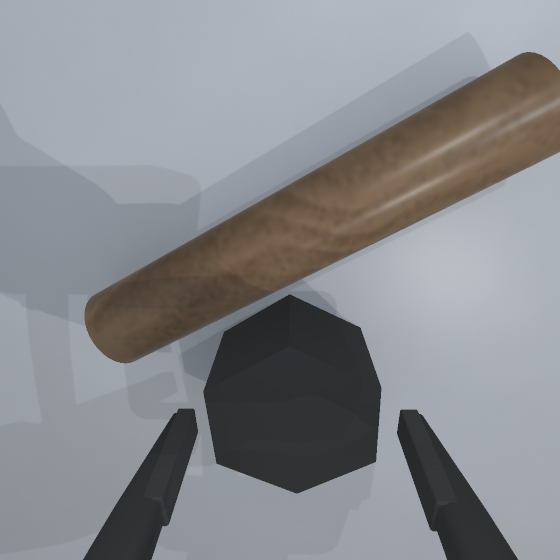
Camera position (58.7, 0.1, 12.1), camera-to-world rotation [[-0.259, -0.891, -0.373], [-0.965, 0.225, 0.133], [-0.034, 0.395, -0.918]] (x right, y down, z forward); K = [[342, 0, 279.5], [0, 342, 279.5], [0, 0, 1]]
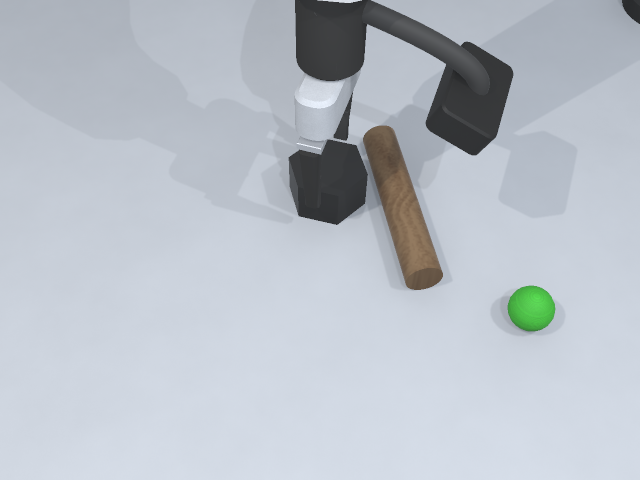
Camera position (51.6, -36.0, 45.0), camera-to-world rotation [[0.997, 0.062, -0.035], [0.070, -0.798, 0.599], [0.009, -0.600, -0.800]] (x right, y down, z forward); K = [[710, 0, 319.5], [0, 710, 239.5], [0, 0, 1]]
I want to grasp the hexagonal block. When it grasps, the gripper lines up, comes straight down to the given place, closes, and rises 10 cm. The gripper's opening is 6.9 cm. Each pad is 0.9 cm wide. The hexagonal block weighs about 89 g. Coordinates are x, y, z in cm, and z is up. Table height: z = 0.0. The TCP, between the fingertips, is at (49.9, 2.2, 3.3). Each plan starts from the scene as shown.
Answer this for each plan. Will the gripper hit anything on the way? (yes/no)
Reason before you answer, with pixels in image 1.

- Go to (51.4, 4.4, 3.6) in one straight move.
Path of the gripper's tip: (296, 420) to (220, 406)
Height above the table: 3.3 cm to 3.6 cm
After 0.9 cm, a finger hits the hexagonal block at (376, 432).
Answer: yes

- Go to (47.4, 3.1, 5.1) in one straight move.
Path of the gripper's tip: (296, 420) to (290, 526)
Height above the table: 3.3 cm to 5.1 cm
Nothing is in the way.
Answer: no
